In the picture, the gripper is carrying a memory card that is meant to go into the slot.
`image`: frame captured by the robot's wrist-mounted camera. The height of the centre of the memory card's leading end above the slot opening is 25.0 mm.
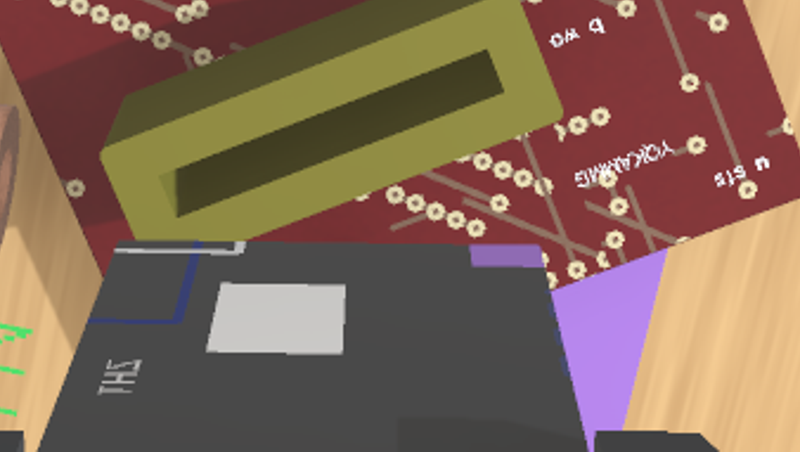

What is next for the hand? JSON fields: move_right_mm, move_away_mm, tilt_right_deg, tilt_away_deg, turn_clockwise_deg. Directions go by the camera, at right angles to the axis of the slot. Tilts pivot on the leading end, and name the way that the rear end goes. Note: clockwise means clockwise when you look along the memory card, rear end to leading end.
{"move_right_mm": 0.1, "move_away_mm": 0.3, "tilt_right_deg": 2, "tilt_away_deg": -1, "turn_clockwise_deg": -22}

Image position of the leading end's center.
[327, 258]

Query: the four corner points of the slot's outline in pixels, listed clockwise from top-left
[158, 175], [487, 48], [504, 92], [176, 218]

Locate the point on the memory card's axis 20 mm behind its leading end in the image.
[315, 428]

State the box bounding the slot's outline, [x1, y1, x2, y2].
[158, 48, 504, 218]

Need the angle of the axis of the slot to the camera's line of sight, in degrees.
17°

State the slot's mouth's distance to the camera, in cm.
12.5 cm

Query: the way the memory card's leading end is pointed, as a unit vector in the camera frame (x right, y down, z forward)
[0.05, -0.18, 0.98]

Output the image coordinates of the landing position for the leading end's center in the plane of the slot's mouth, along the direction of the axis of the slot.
[328, 130]
